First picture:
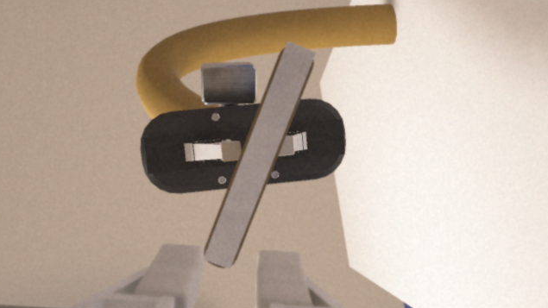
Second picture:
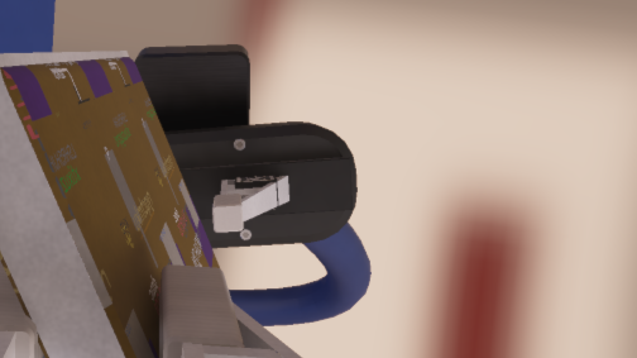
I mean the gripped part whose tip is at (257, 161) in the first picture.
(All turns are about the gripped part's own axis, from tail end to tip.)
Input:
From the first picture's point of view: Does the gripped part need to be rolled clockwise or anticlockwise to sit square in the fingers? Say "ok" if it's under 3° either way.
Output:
anticlockwise
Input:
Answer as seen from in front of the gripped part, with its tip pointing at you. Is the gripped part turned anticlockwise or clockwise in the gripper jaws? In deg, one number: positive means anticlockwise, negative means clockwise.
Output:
-27
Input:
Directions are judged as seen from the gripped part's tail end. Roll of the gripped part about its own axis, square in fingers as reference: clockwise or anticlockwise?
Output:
anticlockwise
